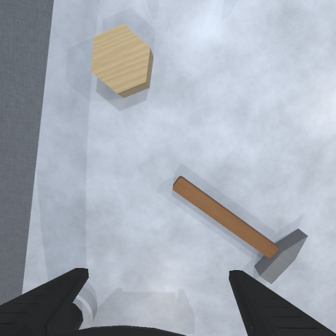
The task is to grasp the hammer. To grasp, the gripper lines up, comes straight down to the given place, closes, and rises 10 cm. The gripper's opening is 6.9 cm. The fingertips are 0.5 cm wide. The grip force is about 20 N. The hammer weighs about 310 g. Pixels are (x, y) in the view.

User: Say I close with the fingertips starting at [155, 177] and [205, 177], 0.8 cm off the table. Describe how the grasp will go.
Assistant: It slips out as the fingers close.
